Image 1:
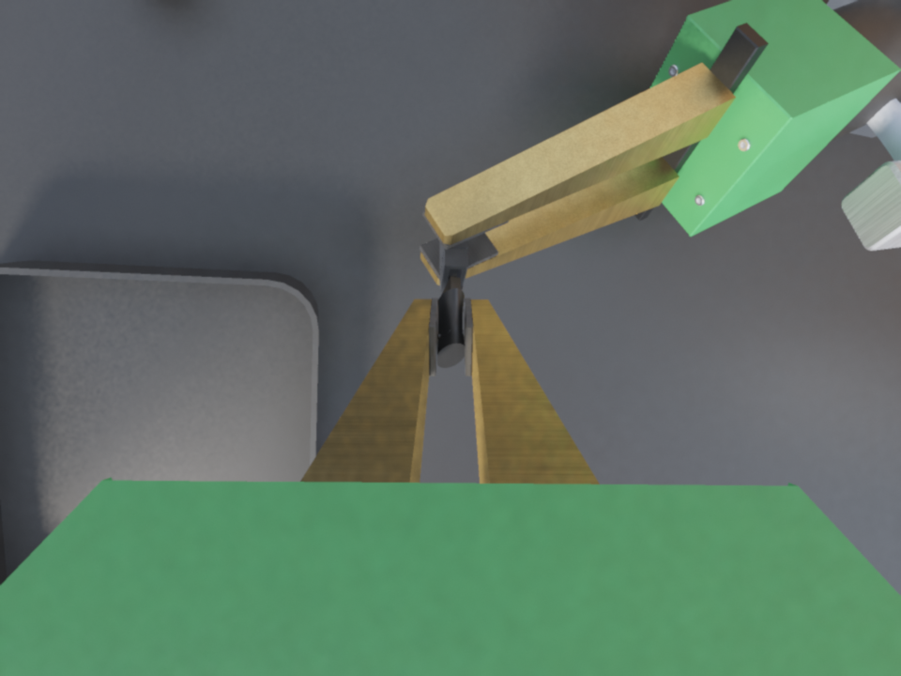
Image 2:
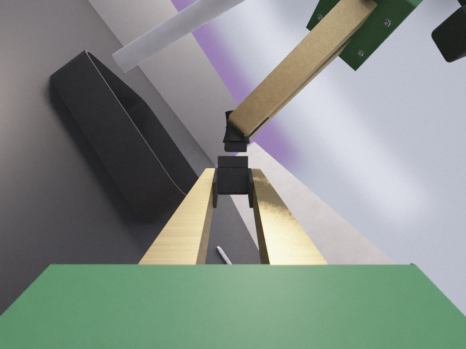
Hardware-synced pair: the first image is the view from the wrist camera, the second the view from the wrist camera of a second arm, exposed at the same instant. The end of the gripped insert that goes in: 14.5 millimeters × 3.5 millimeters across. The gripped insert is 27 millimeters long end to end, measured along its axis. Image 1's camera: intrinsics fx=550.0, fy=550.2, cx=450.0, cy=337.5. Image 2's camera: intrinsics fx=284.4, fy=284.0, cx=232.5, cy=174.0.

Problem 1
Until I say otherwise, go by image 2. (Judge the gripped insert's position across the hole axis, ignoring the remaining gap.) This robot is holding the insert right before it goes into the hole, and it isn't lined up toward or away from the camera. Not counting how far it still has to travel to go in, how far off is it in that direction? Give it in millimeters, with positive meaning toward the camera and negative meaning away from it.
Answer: -1.7 mm
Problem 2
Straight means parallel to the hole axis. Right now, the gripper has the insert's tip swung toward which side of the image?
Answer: Left
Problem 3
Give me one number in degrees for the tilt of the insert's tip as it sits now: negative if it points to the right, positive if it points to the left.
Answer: +4°
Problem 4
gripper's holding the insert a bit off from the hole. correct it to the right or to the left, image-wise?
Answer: to the left
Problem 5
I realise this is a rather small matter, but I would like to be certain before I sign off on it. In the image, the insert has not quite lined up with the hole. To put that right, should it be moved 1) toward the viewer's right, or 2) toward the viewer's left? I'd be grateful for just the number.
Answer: 2
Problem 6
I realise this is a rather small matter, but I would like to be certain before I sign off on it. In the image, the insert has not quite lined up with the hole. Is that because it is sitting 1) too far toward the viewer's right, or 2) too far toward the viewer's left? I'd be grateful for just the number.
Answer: 1
